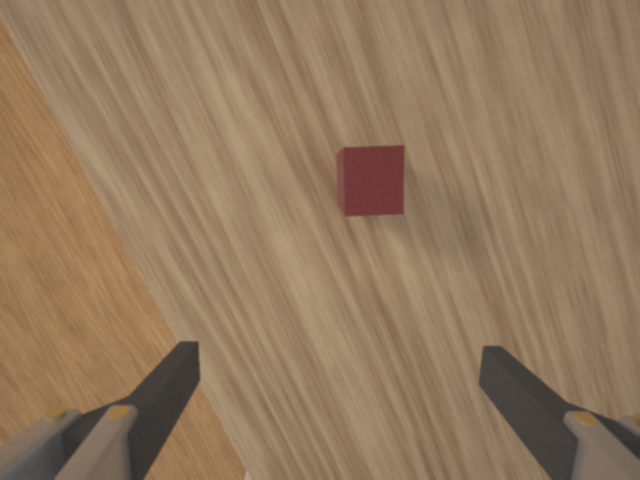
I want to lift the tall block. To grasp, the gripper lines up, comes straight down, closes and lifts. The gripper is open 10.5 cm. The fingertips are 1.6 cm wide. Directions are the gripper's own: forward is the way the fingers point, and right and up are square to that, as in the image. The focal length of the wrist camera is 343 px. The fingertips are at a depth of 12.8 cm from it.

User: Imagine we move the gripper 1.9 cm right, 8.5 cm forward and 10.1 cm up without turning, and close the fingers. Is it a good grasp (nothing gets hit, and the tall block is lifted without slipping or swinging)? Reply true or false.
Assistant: false

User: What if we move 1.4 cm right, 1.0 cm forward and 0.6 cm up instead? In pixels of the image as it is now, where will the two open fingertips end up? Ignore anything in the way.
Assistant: (243, 333) and (505, 337)

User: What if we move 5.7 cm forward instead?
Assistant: (235, 303) and (431, 306)

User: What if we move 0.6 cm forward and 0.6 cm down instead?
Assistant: (205, 365) and (471, 369)

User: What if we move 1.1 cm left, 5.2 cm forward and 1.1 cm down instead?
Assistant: (212, 327) and (411, 330)
